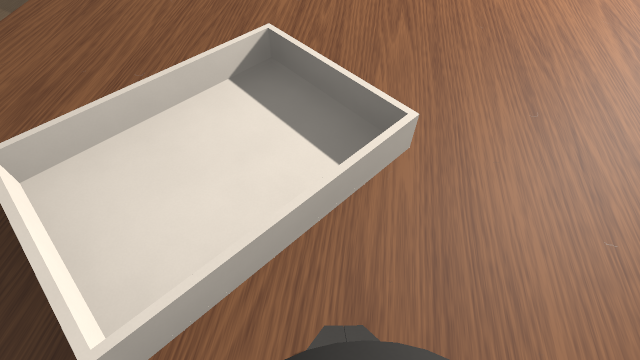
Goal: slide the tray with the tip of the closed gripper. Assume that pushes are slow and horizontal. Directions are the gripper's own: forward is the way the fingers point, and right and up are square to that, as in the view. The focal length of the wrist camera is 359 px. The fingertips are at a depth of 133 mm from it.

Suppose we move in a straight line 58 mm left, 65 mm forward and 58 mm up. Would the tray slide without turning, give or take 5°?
Yes.

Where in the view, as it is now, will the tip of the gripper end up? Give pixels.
(223, 158)

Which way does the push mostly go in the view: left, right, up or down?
up

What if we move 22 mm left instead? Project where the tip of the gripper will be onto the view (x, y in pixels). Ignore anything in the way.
(283, 334)
